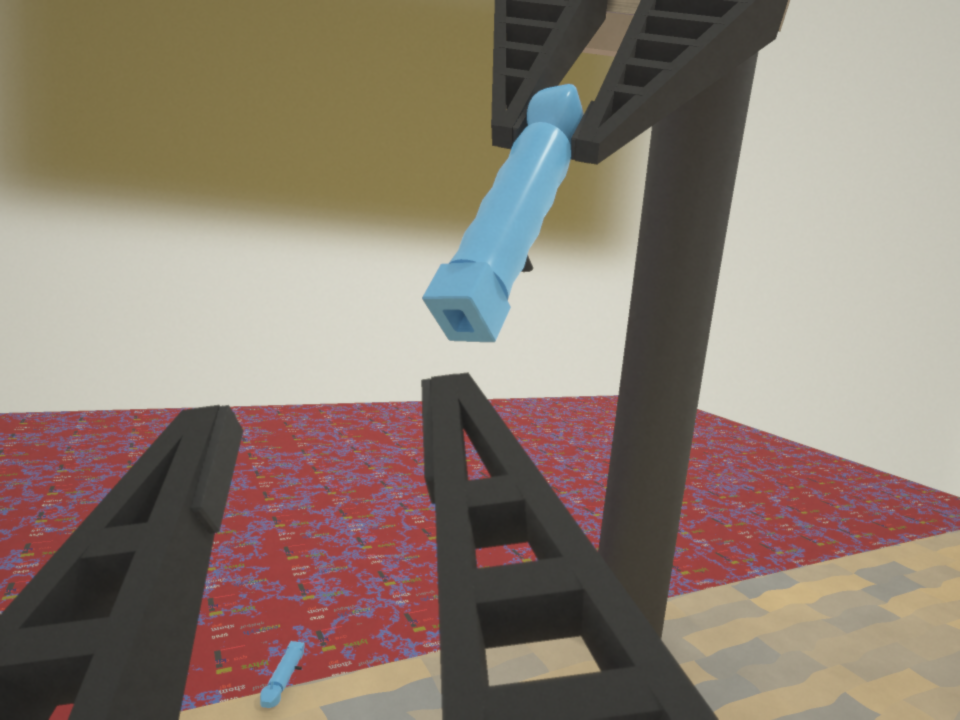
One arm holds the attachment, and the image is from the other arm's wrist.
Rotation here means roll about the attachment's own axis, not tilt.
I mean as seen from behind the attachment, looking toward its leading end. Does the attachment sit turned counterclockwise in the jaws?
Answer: no
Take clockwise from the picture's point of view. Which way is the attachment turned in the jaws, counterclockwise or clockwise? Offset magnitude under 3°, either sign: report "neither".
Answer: counterclockwise
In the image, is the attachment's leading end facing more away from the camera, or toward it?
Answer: toward
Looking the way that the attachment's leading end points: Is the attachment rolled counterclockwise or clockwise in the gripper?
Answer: clockwise
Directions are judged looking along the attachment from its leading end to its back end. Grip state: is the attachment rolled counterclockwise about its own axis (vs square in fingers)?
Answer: yes
